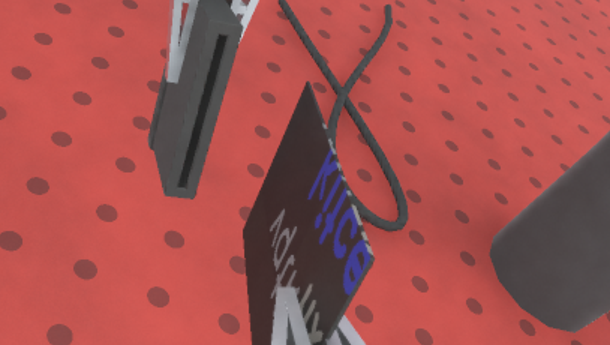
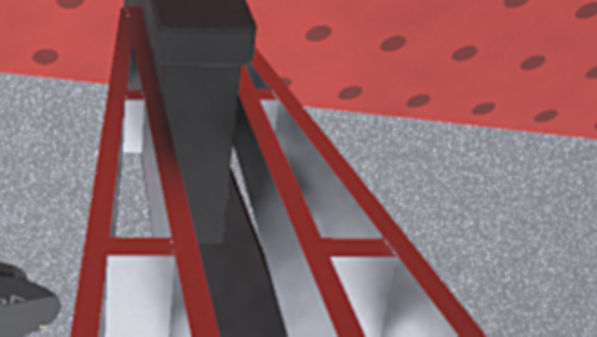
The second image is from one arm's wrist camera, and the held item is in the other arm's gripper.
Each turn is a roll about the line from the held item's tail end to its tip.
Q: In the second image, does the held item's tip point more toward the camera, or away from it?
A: Toward
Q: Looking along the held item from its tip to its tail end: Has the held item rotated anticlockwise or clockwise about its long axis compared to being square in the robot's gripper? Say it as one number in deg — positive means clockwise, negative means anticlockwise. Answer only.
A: -18
